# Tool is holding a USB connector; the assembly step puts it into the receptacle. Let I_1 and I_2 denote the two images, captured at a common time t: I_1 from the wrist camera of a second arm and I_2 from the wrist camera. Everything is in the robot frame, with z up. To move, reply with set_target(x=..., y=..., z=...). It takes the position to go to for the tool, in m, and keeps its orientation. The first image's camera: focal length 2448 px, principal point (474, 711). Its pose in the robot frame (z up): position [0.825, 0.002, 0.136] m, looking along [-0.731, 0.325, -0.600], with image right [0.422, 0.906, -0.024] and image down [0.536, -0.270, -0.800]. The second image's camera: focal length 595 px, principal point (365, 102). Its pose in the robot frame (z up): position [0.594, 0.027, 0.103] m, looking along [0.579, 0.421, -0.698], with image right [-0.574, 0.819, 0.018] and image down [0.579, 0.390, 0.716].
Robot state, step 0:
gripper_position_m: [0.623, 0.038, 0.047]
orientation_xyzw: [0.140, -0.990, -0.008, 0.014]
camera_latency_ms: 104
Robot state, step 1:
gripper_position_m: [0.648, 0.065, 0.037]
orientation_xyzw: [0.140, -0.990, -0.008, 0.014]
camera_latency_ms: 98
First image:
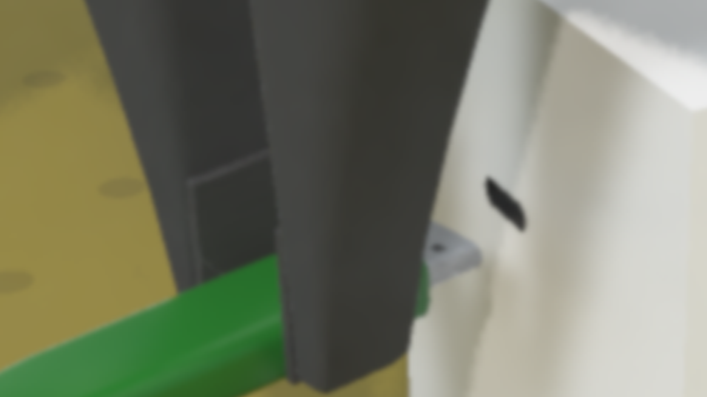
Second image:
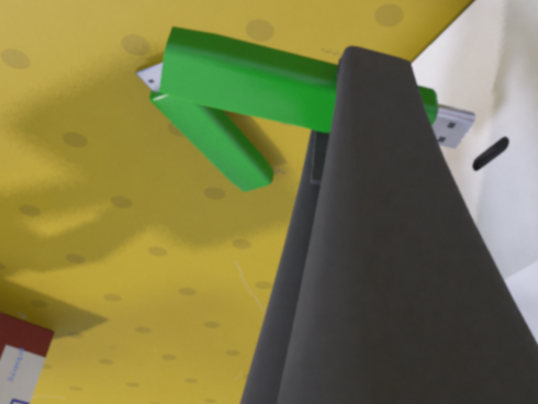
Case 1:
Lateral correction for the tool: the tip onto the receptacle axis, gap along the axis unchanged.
set_target(x=0.648, y=0.065, z=0.039)
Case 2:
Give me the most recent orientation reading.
[0.140, -0.990, -0.008, 0.014]
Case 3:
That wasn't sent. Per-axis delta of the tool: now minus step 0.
[0.025, 0.027, -0.010]
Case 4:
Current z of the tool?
0.037
